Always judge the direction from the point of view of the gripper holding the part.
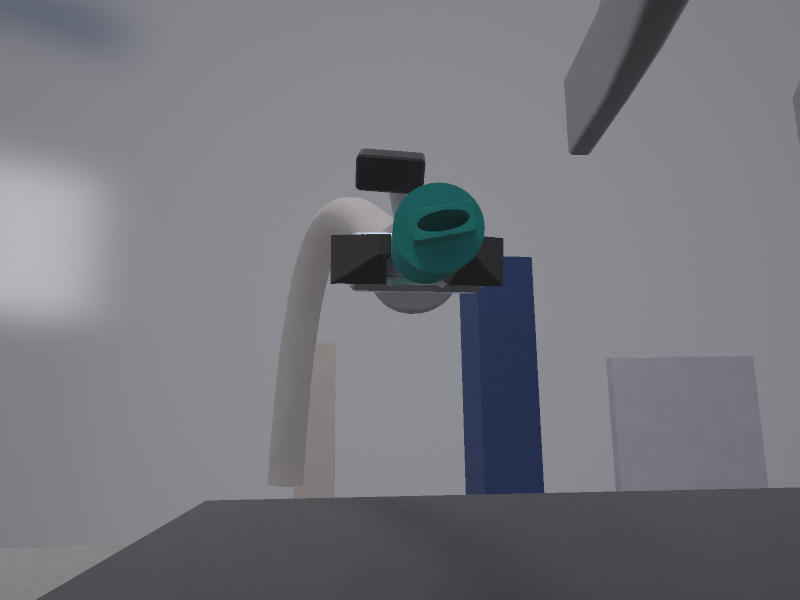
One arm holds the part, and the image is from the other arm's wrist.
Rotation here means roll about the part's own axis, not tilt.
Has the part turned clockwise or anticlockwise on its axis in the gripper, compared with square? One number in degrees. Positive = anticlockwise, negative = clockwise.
-11.2
